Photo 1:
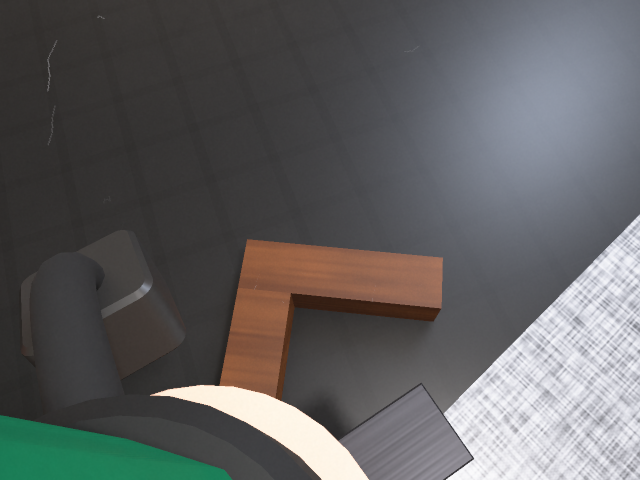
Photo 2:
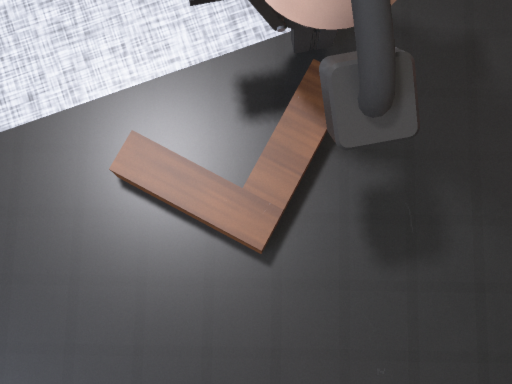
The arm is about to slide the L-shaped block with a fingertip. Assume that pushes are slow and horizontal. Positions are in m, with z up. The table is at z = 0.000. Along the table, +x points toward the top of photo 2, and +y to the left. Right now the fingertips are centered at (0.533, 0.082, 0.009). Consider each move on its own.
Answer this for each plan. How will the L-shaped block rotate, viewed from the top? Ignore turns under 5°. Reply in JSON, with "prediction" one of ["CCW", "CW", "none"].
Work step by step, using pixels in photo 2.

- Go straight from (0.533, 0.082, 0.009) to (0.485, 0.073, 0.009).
Center of mass: (245, 166)
Path: (311, 42) to (327, 118)
Looking along the push, its line passes 0.054 m left of the center of mass.
Pushing on the left turns it clockwise.
Answer: {"prediction": "CW"}

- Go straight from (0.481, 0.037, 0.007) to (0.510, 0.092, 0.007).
Center of mass: (245, 166)
Path: (388, 126) to (295, 79)
Looking along the push, its line passes 0.063 m right of the center of mass.
Pushing on the right turns it counterclockwise.
Answer: {"prediction": "CCW"}

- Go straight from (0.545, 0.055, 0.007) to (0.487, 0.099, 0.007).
Center of mass: (245, 166)
Path: (354, 25) to (284, 115)
The line of the push goes through the center of mass.
That leaves almost no lever to turn it.
Answer: {"prediction": "none"}

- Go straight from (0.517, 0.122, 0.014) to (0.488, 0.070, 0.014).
Center of mass: (245, 166)
Path: (245, 65) to (333, 110)
Looking along the push, its line passes 0.054 m left of the center of mass.
Pushing on the left turns it clockwise.
Answer: {"prediction": "CW"}

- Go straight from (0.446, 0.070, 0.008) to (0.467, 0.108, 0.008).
Center of mass: (245, 166)
Path: (334, 182) to (268, 148)
Looking along the push, its line passes 0.017 m right of the center of mass.
Pushing on the right turns it counterclockwise.
Answer: {"prediction": "CCW"}
